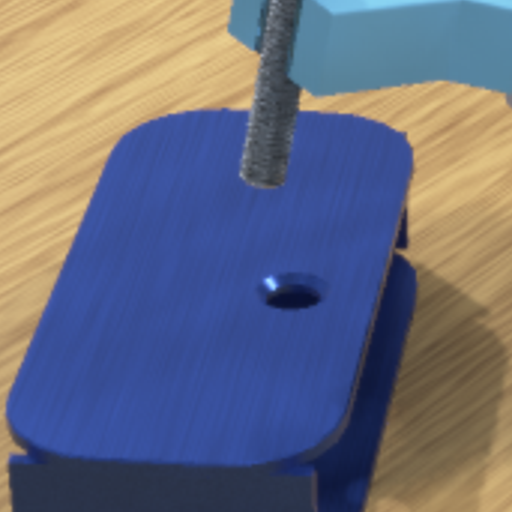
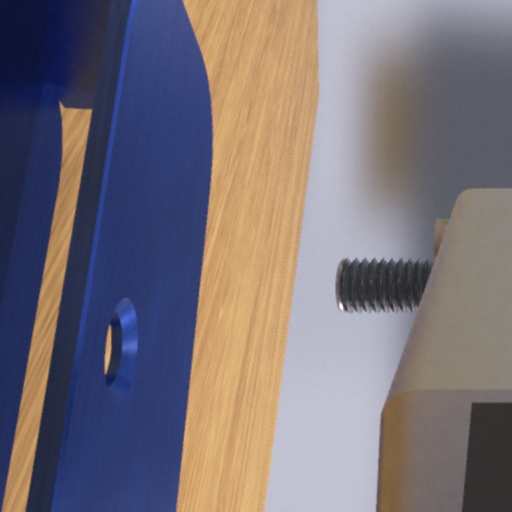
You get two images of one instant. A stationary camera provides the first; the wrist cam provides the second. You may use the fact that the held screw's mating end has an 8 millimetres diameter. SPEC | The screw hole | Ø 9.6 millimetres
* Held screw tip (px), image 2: x=341, y=285
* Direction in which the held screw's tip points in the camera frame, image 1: [-0.18, 0.86, 0.48]
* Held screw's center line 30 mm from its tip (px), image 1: x=291, y=17
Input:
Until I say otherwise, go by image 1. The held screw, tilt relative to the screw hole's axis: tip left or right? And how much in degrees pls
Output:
Left, 12°
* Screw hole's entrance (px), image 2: x=122, y=349
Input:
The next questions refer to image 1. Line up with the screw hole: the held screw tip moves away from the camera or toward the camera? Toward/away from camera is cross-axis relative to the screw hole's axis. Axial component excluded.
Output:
Away
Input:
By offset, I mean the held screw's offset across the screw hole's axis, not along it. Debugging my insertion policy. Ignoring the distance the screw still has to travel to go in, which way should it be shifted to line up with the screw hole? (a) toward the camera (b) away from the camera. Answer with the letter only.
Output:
b
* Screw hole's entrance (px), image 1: x=292, y=291
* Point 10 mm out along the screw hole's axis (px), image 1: x=290, y=240
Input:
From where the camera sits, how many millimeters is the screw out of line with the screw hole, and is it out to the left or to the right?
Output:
4.3 mm, to the left
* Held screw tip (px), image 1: x=262, y=178
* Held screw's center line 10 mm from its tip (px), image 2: x=412, y=285
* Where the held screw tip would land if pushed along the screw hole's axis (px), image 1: x=269, y=317
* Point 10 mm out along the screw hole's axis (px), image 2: x=205, y=349
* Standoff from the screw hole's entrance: 26.7 mm
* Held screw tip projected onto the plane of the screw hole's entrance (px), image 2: x=137, y=282
